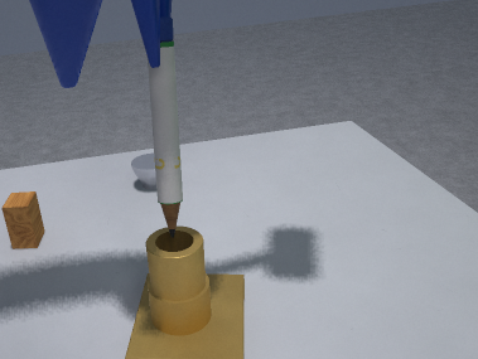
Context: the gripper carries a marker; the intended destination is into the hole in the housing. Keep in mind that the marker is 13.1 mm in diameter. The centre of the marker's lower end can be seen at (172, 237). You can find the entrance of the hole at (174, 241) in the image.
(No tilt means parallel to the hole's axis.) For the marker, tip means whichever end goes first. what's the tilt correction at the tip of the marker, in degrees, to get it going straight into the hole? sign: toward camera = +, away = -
-10°
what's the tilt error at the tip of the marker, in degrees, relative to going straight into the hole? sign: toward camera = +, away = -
+10°
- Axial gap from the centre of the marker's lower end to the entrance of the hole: 6.8 mm
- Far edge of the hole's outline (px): (173, 230)
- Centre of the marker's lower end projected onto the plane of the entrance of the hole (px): (173, 247)
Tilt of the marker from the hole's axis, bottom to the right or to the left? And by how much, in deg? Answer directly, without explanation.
1° left
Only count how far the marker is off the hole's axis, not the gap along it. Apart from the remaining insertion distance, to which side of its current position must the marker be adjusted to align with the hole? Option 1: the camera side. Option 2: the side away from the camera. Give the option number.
2
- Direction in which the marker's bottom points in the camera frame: [0.07, 0.95, 0.31]
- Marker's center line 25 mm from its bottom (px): (169, 192)
